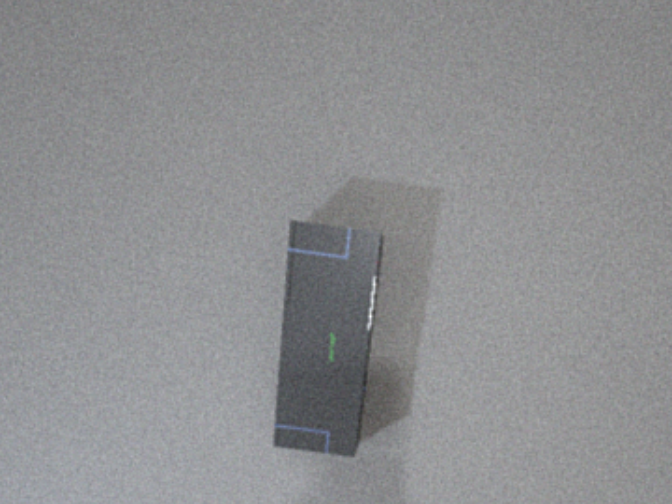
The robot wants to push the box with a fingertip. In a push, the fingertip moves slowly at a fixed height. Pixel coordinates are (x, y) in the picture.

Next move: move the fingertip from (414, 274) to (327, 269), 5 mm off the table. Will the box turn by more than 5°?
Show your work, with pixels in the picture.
In the picture, it goes mostly left.
The center of mass is at (328, 342).
The push's line passes above the center of mass.
Pushing left, above the center of mass, turns it counterclockwise.
Answer: Yes
